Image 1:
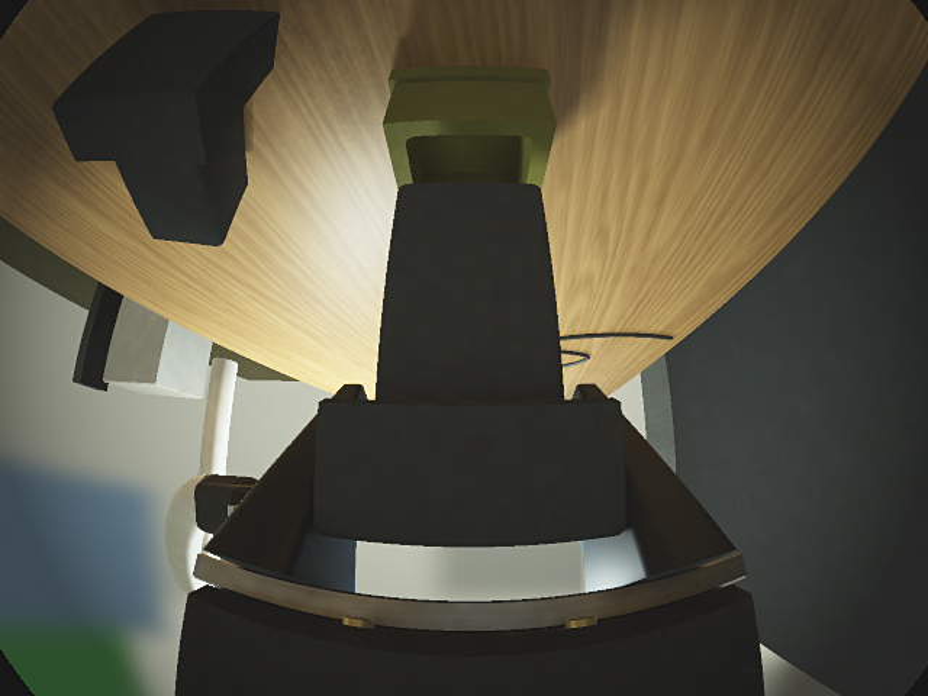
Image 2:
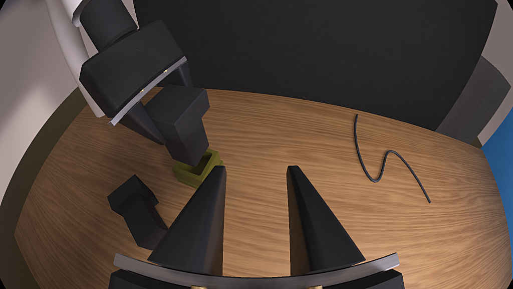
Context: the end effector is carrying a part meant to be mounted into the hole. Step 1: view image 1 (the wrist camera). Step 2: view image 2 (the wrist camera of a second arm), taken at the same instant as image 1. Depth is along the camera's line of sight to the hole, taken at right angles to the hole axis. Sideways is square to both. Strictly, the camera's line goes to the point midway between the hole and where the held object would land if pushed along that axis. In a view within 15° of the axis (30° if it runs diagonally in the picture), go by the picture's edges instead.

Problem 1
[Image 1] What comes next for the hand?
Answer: It's lined up and straight, so push it straight in.
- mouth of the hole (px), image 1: x=469, y=179
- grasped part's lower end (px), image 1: x=469, y=226
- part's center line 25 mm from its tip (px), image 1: x=469, y=300
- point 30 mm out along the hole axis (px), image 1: x=469, y=251
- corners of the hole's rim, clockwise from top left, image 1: x=404, y=136, x=534, y=136, x=520, y=215, x=418, y=215
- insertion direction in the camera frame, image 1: [0.00, -0.95, 0.32]
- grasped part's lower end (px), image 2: x=190, y=151
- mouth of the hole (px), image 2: x=194, y=160
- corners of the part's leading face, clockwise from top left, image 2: x=186, y=137, x=210, y=144, x=195, y=167, x=171, y=158
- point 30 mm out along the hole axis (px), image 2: x=188, y=146
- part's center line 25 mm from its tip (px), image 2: x=185, y=138
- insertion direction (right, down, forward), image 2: [-0.01, 0.63, 0.78]
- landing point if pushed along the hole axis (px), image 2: x=194, y=160
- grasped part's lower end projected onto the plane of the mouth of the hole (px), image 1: x=469, y=179
